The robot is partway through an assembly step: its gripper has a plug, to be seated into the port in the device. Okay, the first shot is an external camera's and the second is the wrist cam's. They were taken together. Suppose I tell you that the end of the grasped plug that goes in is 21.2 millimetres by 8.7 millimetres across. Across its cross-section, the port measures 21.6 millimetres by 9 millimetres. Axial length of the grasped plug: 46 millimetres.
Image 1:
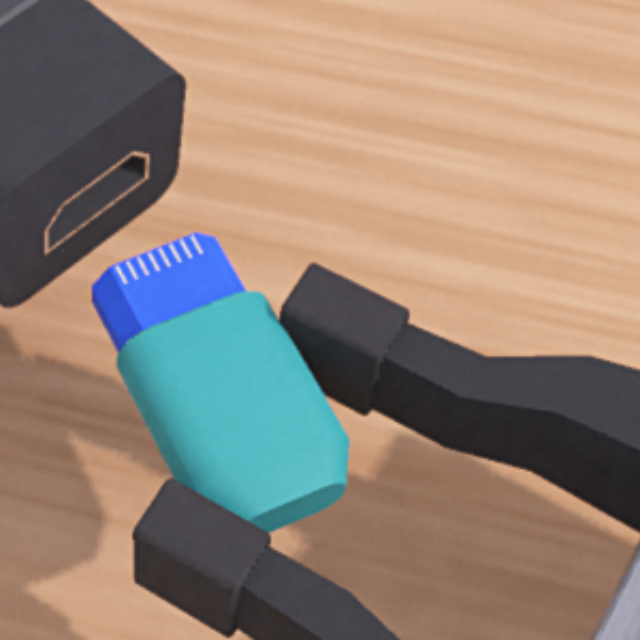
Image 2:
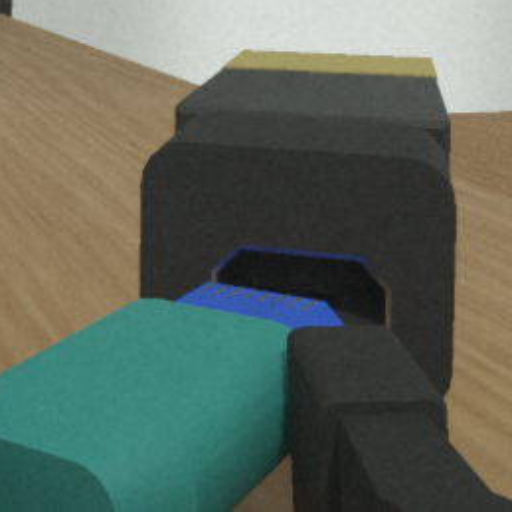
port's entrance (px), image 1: (97, 196)
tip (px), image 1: (152, 263)
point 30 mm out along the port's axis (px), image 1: (231, 313)
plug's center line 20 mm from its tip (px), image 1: (209, 366)
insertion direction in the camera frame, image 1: [-0.66, -0.61, 0.45]
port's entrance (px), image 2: (298, 289)
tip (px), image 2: (267, 327)
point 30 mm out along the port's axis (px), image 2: (275, 380)
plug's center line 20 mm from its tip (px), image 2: (183, 387)
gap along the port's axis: 15 mm
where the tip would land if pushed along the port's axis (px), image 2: (279, 286)
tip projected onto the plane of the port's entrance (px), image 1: (86, 204)

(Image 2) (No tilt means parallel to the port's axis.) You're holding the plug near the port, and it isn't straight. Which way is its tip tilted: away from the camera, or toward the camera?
toward

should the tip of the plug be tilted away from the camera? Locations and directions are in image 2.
yes

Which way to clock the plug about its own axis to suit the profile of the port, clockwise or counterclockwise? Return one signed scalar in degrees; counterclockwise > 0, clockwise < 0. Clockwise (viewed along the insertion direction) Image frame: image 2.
-3

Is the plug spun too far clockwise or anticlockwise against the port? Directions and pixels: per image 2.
anticlockwise

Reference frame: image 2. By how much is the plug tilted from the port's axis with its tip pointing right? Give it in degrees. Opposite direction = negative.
18

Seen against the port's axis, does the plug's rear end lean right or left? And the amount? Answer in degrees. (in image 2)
left, 18 degrees

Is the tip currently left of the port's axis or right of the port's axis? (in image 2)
left

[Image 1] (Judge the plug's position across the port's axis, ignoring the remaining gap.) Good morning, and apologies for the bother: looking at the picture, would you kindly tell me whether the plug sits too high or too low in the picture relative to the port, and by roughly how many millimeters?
Too low, by 2 mm

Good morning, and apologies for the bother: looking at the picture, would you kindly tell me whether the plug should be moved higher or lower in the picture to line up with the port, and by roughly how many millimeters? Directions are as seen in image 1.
Higher, by 2 mm

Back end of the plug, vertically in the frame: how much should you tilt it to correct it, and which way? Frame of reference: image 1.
17°, up

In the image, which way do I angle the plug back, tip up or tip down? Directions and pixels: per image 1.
Tip down
